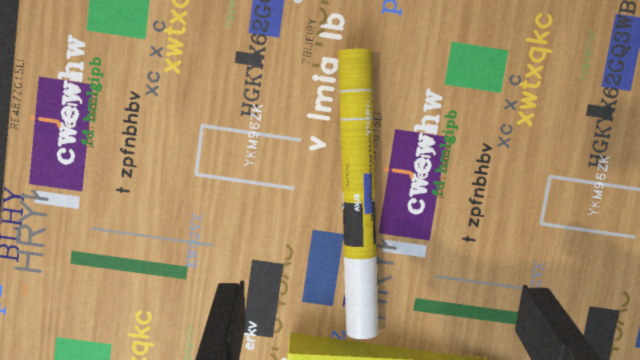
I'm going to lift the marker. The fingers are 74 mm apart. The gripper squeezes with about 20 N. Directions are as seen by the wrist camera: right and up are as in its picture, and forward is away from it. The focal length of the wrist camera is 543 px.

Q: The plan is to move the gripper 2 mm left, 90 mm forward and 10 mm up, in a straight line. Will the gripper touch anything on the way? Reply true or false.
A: false

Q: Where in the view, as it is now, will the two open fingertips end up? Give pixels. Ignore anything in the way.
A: [270, 234] and [439, 237]

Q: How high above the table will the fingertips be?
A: 41 mm

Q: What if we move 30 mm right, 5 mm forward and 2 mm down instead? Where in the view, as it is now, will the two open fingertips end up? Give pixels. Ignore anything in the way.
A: [355, 307] and [619, 311]

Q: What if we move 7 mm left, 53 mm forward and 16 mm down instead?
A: [247, 314] and [447, 317]

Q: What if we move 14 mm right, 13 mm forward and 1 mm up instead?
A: [298, 290] and [549, 293]

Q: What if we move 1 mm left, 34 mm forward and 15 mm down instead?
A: [255, 324] and [477, 327]

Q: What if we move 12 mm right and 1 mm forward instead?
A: [288, 302] and [559, 306]
